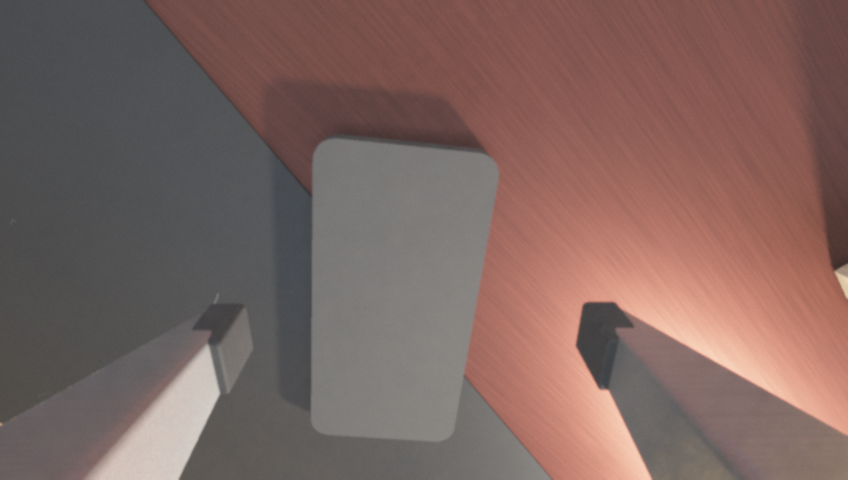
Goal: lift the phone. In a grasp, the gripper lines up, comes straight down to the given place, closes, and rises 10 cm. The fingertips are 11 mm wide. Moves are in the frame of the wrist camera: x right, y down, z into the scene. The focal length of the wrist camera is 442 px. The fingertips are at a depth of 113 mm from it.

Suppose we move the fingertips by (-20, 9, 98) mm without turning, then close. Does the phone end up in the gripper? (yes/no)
no

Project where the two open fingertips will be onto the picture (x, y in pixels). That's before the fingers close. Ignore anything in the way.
(289, 305) and (465, 304)

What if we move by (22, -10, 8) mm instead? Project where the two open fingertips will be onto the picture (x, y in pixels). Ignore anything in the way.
(342, 283) and (648, 282)

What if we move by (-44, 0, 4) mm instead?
(89, 324) and (409, 322)

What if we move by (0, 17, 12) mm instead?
(267, 380) and (563, 377)
